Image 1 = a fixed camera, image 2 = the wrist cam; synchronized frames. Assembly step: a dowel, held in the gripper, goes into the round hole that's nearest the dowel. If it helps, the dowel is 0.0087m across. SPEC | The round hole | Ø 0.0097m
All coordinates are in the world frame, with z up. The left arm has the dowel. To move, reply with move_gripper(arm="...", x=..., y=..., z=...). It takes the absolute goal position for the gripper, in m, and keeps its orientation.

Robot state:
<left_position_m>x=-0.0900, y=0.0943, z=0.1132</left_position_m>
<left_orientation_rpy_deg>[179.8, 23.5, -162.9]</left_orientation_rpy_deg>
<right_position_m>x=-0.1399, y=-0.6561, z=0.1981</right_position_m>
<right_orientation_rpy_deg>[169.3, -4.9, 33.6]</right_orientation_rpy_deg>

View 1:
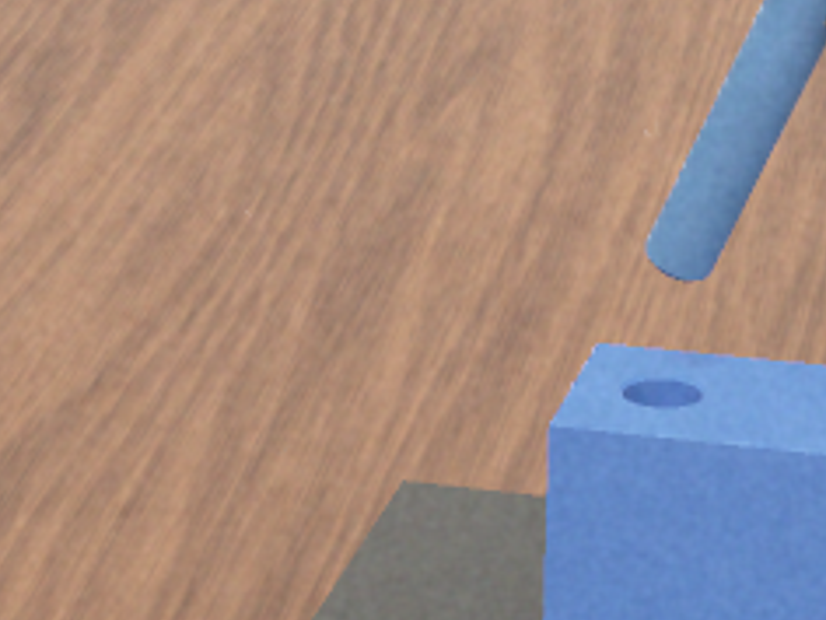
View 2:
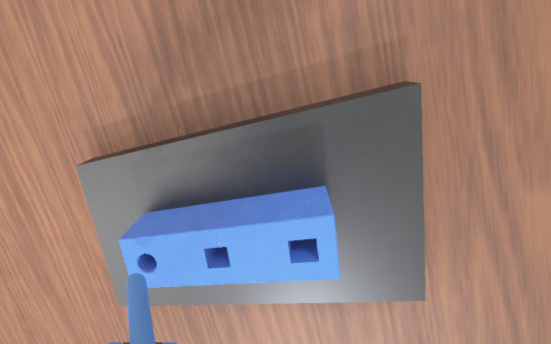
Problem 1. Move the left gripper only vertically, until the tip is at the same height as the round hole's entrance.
move_gripper(arm="left", x=-0.0900, y=0.0943, z=0.0965)
